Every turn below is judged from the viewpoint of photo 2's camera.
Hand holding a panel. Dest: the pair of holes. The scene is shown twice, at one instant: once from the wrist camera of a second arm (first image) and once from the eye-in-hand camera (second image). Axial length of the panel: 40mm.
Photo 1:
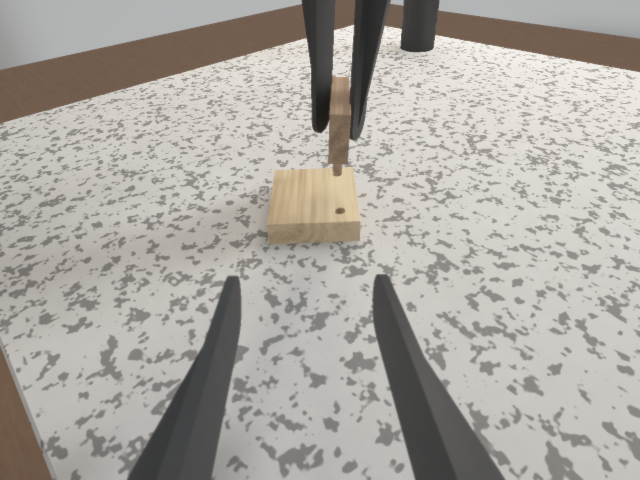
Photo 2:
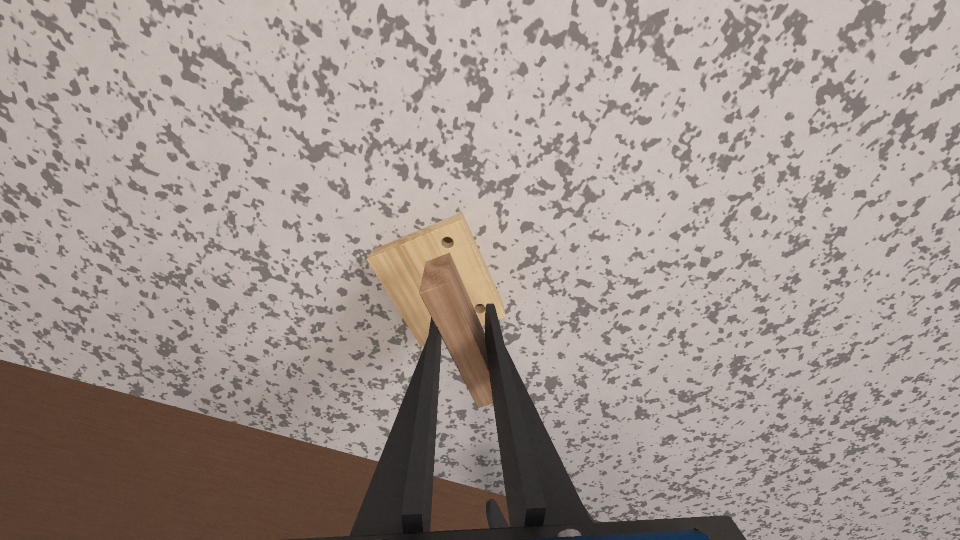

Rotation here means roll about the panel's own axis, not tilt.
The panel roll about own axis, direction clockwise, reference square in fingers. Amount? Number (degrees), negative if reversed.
-22

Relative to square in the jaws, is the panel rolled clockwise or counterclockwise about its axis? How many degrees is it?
22 degrees counterclockwise

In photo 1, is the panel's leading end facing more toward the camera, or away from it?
away
